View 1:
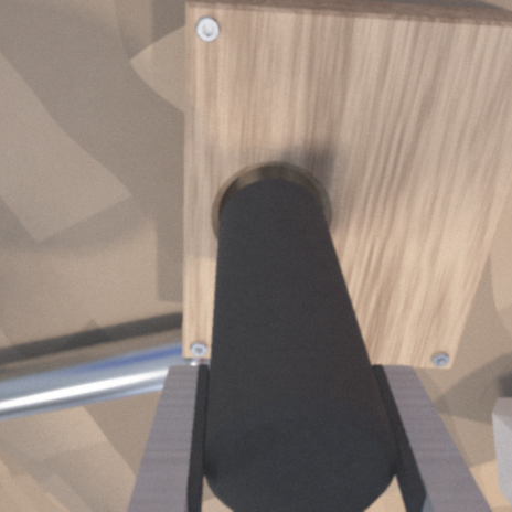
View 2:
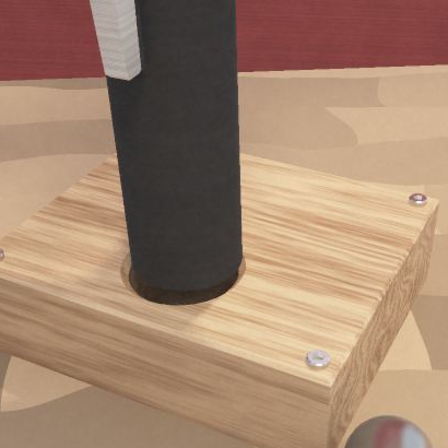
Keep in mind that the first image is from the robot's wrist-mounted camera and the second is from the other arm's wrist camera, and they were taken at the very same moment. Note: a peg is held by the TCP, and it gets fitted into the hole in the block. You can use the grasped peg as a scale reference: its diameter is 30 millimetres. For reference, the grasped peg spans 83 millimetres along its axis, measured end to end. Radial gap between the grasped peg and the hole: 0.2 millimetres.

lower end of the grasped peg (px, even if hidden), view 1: (271, 225)
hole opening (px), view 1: (271, 218)
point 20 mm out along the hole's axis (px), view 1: (275, 254)
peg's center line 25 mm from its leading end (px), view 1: (277, 272)
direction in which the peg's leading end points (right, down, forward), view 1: [0.00, -0.50, 0.87]
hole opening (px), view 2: (183, 266)
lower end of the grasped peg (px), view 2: (187, 263)
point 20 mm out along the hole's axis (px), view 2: (178, 203)
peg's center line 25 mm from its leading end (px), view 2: (181, 183)
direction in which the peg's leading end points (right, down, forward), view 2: [-0.01, 0.78, 0.62]
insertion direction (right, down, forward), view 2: [-0.01, 0.78, 0.62]
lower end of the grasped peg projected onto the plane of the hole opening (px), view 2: (188, 267)
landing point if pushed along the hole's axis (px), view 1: (271, 222)

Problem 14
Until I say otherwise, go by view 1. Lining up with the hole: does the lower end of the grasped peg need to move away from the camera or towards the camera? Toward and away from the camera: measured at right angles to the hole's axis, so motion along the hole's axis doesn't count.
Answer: towards

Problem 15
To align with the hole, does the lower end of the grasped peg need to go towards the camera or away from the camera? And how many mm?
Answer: 1.4 mm towards

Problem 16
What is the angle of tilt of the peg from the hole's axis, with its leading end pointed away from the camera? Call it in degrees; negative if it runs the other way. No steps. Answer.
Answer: 0

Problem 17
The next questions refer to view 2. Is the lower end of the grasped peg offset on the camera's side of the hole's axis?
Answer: yes

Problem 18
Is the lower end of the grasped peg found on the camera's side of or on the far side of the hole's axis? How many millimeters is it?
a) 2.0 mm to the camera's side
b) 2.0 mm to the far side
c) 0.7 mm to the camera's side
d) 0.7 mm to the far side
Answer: c
